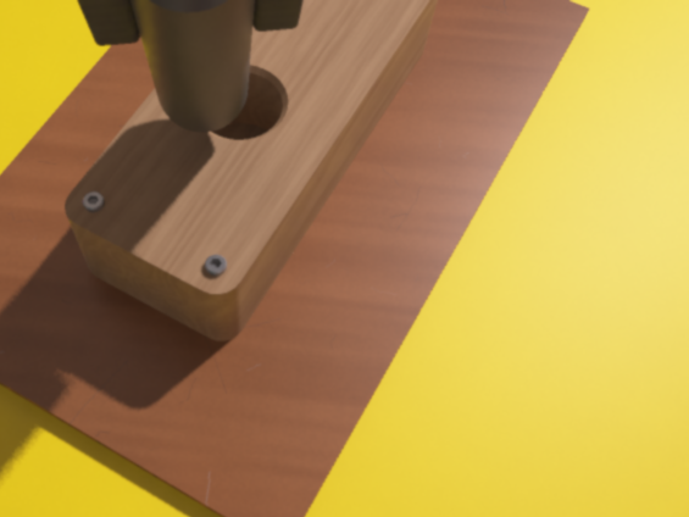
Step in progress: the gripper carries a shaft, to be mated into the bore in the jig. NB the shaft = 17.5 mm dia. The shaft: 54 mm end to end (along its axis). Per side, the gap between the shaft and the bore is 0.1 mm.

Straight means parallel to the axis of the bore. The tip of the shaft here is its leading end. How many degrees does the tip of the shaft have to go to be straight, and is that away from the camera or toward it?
24°, toward the camera
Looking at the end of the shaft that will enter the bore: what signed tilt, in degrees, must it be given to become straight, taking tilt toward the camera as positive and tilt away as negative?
24°
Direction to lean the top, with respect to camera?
Away from the camera.
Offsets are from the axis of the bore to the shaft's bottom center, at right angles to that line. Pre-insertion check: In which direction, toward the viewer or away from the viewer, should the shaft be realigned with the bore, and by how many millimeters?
Away from the viewer, 3.3 mm
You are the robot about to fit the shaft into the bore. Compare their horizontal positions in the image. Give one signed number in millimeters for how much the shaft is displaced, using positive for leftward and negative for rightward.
+7.2 mm
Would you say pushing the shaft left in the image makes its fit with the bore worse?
Yes
